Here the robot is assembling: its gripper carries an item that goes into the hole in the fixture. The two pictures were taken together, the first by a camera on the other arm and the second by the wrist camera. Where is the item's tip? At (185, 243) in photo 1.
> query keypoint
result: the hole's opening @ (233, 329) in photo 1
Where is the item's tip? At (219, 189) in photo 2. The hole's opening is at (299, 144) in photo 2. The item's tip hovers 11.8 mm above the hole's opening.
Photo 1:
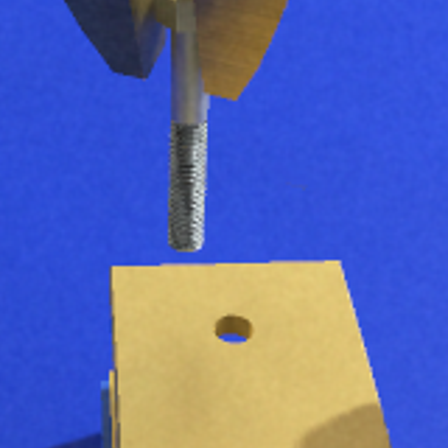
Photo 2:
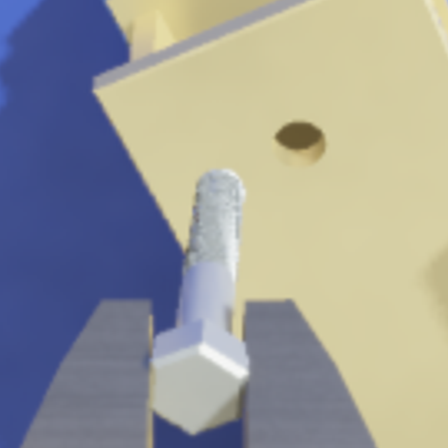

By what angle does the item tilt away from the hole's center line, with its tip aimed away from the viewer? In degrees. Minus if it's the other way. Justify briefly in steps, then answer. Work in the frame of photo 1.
If it were straight, the item would be seen about 51° from end-on
It's seen about 57° from end-on
Its tail end leans 57 - 51 = 6° away from the viewer, so its tip points toward the viewer
Answer: -6
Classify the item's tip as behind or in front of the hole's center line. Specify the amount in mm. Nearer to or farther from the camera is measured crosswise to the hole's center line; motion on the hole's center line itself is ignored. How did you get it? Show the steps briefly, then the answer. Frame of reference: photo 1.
Photo 1: tip at (185, 243), hole at (233, 329)
Photo 2: tip at (219, 189), hole at (299, 144)
Let g be the gap along the axis, d the offset away from photo 1's camera, and s the offset to the right in photo 1
s ≈ -7.7 mm
In photo 1 it looks 11.1 mm out along the axis: 0.73 g + 0.68 d + 0.02 s = 11.1
In photo 2 it looks 3.9 mm out along the axis: 0.5 g - 0.85 d - 0.17 s = 3.9
Solving: g = 11.8 mm, d = 3.9 mm
Answer: Behind, 3.9 mm
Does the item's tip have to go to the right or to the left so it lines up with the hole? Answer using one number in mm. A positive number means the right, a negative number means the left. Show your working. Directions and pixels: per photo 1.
Tip at (185, 243), hole at (233, 329)
Gap along the axis ≈ 11.8 mm
Pushed straight in, it lands at (182, 306)
Its miss has a component of 53.1 px to the left
Scale that way ≈ 6.94 px/mm
Offset = 53.1 / 6.94 = 7.7 mm
Answer: 7.7
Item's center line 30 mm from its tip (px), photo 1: (190, 41)
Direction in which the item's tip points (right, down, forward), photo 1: [0.03, 0.83, 0.56]
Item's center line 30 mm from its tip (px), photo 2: (201, 345)
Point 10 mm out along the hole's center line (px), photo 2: (302, 193)
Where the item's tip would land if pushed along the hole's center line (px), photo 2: (220, 131)
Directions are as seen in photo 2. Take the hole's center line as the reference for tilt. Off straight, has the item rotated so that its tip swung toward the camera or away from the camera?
Away from the camera
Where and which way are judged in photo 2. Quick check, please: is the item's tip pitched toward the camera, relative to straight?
No
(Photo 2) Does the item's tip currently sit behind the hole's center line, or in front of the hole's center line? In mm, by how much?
In front, 1.9 mm
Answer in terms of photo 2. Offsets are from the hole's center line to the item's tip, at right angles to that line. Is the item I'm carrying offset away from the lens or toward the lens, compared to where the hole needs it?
It's offset toward the lens.
